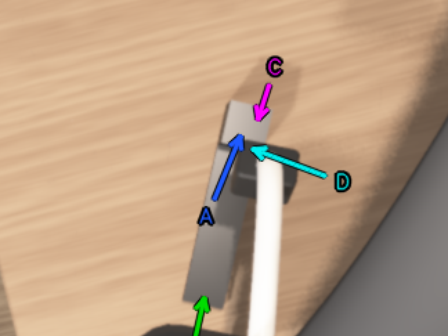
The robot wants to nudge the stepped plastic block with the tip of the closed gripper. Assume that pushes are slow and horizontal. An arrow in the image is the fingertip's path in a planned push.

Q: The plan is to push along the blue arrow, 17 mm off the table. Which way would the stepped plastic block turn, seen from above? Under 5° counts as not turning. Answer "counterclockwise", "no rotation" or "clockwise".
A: no rotation
